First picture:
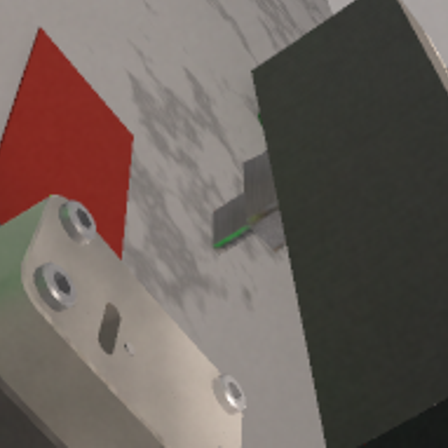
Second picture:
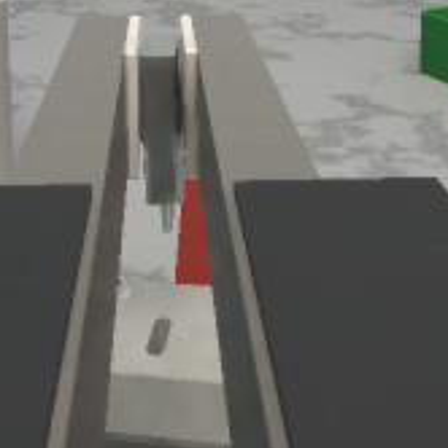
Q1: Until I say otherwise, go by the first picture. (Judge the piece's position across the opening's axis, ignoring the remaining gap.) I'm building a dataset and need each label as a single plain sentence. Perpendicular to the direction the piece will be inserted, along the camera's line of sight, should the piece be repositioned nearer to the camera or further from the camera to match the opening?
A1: It should be repositioned nearer to the camera.
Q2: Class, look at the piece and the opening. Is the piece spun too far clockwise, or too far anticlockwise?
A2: anticlockwise
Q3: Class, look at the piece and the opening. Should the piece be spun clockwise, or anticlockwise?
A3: clockwise
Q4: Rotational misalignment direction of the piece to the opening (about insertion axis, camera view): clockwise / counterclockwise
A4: counterclockwise
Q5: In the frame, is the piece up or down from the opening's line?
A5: It's up from the line in the frame.
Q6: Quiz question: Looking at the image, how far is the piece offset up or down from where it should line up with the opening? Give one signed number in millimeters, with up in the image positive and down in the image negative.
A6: +4.4 mm
